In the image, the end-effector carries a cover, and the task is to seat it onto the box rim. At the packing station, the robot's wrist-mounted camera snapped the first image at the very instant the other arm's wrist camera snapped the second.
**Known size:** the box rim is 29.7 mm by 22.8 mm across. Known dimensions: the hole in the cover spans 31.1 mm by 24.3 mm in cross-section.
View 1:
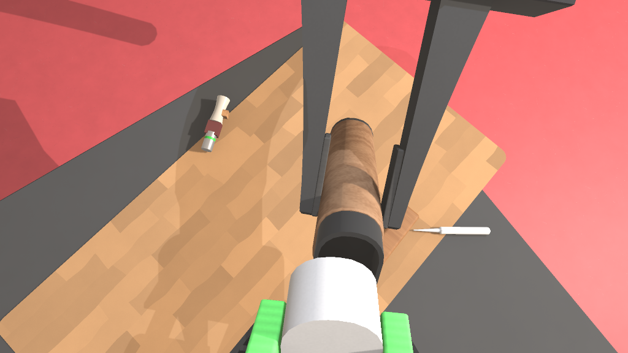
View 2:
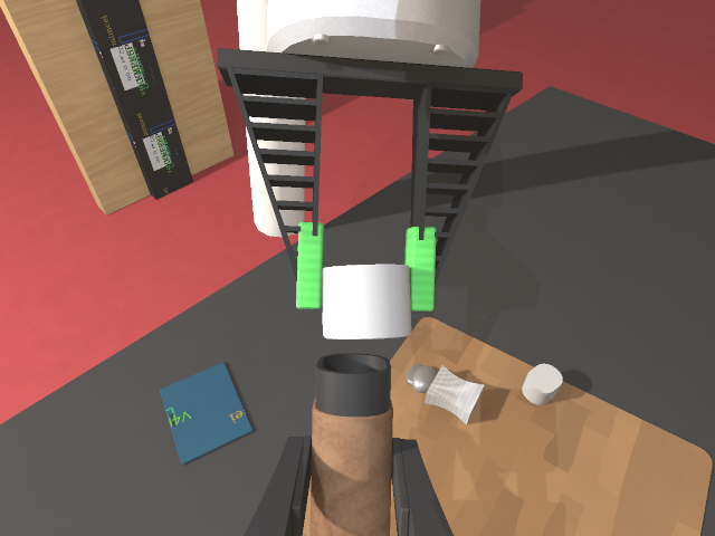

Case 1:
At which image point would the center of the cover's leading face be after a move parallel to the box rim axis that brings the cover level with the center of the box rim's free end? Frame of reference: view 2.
(365, 359)

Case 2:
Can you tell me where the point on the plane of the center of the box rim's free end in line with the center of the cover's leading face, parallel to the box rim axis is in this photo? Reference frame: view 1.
(333, 276)

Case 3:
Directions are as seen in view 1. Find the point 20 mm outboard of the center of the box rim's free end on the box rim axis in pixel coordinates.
(345, 315)

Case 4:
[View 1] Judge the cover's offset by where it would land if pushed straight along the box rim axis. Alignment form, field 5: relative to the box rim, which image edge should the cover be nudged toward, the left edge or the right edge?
Right edge

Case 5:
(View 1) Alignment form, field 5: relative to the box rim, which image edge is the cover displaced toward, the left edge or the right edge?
Left edge

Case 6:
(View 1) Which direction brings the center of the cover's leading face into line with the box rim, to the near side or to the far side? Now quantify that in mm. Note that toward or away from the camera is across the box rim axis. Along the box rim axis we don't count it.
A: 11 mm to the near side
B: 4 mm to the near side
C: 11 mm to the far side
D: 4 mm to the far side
B

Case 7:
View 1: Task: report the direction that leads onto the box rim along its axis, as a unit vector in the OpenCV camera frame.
[0.10, -0.47, 0.88]

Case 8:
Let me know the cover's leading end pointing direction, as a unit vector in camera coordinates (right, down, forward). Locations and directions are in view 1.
[0.06, -0.56, 0.83]

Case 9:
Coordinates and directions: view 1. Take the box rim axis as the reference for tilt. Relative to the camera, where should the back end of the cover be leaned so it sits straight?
Toward the camera

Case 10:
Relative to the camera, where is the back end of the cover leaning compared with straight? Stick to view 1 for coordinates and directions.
Away from the camera

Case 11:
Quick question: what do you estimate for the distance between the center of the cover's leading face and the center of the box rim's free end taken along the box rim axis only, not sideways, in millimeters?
8

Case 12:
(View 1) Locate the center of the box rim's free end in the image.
(346, 267)

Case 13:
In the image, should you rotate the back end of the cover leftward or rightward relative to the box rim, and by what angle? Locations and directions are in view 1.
Leftward, 2°

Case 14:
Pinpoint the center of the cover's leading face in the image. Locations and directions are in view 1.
(332, 294)

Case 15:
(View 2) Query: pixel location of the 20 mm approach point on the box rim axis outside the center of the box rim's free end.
(355, 299)

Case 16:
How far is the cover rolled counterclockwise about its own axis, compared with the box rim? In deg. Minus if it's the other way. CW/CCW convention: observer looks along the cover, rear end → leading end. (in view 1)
+6

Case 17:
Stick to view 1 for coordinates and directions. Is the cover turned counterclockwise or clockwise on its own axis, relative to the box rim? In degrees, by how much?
6° counterclockwise

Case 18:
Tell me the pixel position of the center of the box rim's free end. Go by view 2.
(353, 362)

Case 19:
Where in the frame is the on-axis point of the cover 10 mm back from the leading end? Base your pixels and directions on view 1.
(331, 321)

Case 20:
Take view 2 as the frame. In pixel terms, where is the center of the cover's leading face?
(366, 335)

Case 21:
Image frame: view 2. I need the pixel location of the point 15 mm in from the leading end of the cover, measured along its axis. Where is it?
(364, 288)

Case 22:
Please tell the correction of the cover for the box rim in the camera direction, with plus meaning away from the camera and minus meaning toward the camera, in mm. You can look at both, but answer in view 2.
-5 mm

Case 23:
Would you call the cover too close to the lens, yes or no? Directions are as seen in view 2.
No
